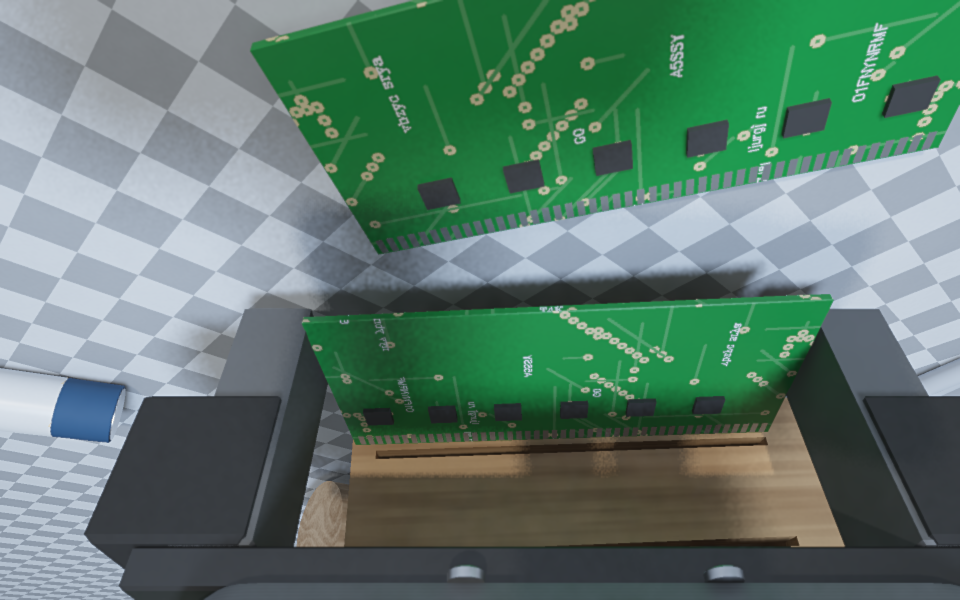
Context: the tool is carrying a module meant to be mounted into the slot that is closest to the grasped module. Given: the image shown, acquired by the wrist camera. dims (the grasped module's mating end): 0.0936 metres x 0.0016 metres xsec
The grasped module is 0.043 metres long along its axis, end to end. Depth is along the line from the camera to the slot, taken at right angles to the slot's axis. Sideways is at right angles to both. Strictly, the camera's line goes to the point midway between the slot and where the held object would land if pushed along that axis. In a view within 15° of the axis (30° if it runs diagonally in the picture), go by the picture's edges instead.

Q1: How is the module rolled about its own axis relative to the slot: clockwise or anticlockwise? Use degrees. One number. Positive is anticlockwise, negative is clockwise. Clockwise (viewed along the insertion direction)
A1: -3

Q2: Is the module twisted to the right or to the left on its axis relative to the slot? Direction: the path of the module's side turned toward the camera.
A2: left

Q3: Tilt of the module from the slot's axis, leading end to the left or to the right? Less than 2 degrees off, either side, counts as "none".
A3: right

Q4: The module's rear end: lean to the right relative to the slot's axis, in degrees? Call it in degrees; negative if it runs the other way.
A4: -8

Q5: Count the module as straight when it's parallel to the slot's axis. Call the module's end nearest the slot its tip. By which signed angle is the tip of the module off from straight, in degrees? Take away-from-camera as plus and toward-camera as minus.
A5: -7°

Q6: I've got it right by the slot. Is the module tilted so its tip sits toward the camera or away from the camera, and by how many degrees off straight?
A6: Tip toward the camera, 7°

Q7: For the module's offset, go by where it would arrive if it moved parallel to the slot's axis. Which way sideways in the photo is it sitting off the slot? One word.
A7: left

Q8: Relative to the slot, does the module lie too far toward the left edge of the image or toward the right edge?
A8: It lies too far toward the left edge.

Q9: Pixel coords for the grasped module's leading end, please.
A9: (557, 436)

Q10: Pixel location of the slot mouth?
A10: (573, 447)

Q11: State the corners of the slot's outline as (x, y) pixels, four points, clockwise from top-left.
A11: (384, 450), (757, 437), (760, 445), (383, 458)

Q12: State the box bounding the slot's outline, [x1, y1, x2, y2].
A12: [383, 437, 760, 458]

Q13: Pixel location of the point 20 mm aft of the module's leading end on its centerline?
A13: (558, 385)

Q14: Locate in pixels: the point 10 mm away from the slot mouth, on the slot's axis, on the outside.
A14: (579, 431)

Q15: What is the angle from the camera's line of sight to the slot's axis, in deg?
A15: 22

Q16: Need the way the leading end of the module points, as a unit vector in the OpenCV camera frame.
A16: [0.07, 0.68, 0.73]

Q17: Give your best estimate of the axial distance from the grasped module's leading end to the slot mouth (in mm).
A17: 7

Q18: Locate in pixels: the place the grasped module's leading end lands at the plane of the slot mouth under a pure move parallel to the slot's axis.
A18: (554, 447)

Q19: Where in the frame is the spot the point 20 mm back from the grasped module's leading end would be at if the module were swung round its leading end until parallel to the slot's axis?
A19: (568, 398)
